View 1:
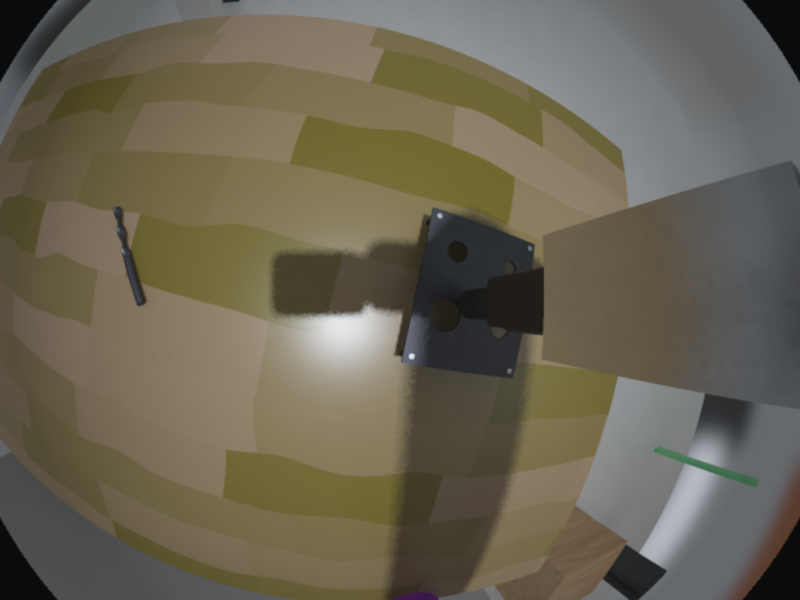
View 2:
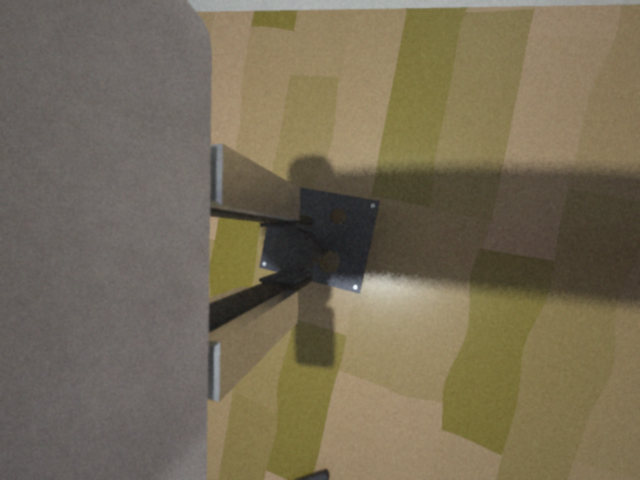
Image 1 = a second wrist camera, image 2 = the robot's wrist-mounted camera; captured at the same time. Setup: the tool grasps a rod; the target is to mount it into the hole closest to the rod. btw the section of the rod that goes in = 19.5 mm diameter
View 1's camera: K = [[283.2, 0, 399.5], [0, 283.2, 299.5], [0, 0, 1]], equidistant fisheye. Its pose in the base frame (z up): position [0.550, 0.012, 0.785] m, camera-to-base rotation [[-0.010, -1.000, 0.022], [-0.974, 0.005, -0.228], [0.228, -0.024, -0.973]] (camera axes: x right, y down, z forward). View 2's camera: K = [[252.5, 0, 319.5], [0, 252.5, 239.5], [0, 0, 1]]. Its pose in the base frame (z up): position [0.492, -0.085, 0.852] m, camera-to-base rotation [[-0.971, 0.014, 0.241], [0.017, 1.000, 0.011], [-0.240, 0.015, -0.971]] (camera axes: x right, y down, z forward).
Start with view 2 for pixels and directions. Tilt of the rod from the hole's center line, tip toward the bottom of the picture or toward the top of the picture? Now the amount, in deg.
1° down

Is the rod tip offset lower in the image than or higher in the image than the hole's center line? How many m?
0.014 m higher

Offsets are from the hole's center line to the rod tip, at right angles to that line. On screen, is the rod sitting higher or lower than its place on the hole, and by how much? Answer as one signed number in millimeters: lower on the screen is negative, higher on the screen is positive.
+14 mm

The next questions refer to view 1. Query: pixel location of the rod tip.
[471, 304]

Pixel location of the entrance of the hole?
[445, 315]

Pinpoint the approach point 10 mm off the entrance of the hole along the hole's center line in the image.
[451, 316]

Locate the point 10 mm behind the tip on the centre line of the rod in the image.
[478, 304]

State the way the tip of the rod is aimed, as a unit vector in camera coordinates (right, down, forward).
[-0.25, 0.03, 0.97]

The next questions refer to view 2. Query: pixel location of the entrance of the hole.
[328, 261]

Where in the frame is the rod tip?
[318, 248]

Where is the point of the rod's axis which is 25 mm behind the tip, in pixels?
[311, 248]

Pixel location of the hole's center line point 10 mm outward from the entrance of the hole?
[326, 262]

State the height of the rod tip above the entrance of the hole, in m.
0.010

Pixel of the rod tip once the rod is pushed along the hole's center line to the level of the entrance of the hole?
[321, 247]

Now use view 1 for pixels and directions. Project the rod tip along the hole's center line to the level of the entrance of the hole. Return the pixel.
[464, 304]

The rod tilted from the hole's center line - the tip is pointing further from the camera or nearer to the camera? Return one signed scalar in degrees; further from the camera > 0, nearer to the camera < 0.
-1
